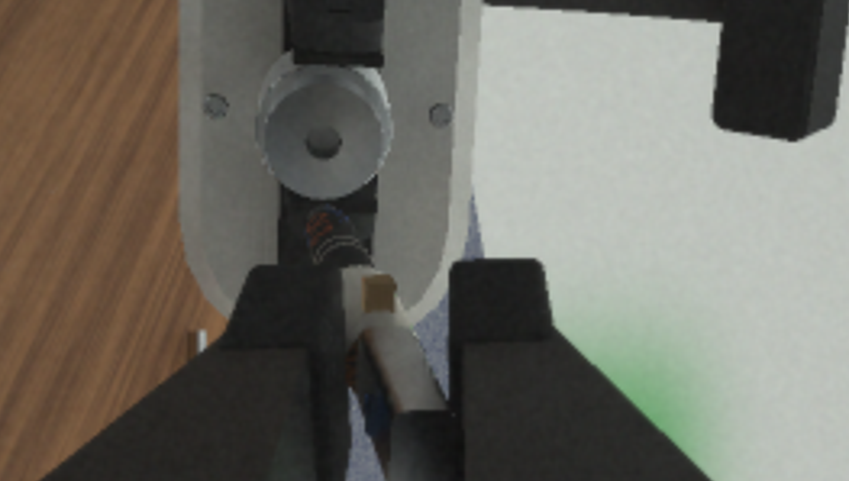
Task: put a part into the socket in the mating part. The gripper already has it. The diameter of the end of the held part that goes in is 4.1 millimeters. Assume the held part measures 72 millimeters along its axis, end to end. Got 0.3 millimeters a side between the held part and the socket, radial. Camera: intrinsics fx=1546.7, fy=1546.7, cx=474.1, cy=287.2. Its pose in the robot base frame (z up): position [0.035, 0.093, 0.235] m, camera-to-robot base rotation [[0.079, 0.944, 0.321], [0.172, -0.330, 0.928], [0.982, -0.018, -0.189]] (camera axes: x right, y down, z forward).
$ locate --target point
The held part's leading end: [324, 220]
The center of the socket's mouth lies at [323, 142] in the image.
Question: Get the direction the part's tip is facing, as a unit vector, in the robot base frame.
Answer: [0.00, 0.93, -0.37]

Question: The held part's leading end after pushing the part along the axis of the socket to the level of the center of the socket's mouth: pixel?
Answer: [324, 195]

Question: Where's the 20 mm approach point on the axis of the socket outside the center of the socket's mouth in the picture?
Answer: [323, 180]

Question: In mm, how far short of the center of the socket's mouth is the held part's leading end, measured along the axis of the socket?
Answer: Hard to tell when looking along the axis: probably 0 to 17 mm. A side view would help.

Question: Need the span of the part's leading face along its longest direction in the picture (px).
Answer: 33

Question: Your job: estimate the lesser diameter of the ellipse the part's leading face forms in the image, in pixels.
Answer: 32

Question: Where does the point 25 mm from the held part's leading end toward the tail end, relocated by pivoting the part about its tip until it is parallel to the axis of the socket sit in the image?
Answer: [324, 283]

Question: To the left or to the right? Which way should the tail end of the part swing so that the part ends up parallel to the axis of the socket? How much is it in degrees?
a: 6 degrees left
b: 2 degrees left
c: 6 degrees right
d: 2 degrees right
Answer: a

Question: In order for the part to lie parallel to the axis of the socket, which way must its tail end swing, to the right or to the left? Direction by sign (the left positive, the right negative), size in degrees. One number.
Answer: +6

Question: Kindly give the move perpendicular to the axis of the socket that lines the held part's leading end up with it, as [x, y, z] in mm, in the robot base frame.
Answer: [-7.1, 0.2, 0.7]

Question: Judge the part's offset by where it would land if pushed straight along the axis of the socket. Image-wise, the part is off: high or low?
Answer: Low

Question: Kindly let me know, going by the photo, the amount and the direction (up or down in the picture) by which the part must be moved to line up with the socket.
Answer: Up, 7.2 mm
